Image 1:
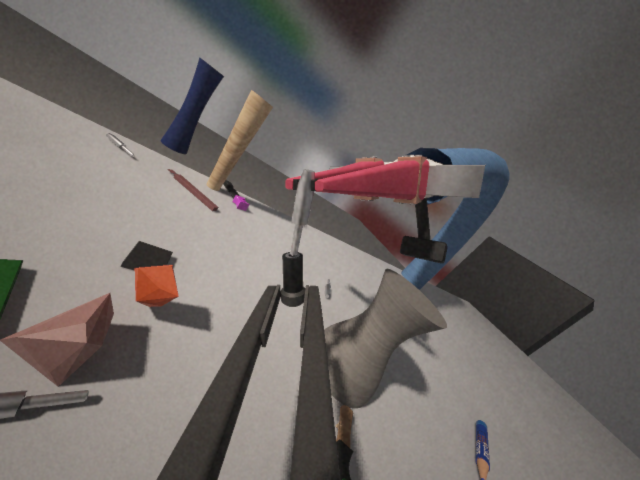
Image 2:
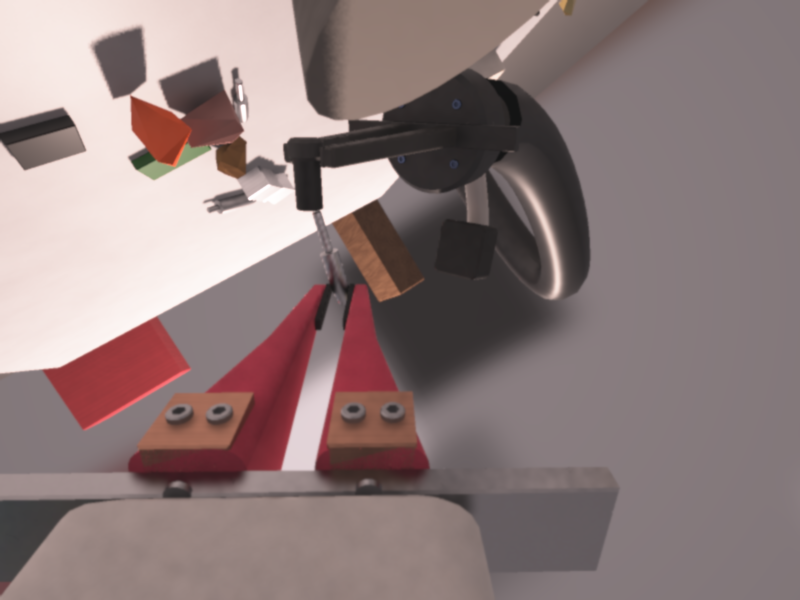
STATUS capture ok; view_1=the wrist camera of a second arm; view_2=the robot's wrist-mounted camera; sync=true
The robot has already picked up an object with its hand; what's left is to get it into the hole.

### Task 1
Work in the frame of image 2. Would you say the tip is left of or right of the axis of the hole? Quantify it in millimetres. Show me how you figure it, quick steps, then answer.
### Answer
Tip at (316, 211), hole at (309, 208)
Gap along the axis ≈ 1.5 mm
Pushed straight in, it lands at (315, 207)
Its miss has a component of 6.0 px right
Scale that way ≈ 2.5 px/mm
Offset = 6.0 / 2.5 = 2.4 mm
Answer: Right, 2.4 mm
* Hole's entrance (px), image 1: (292, 255)
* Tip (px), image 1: (293, 254)
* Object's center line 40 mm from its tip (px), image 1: (308, 176)
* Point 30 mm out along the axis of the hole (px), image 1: (291, 197)
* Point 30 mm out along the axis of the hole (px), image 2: (314, 277)
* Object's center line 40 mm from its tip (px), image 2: (343, 297)
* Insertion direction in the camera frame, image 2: [0.01, -0.92, -0.39]
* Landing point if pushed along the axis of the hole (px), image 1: (293, 257)
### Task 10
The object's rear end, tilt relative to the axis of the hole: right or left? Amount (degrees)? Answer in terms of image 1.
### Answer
Right, 10 degrees
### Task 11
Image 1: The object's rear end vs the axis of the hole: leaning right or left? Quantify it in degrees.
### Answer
Right, 10 degrees
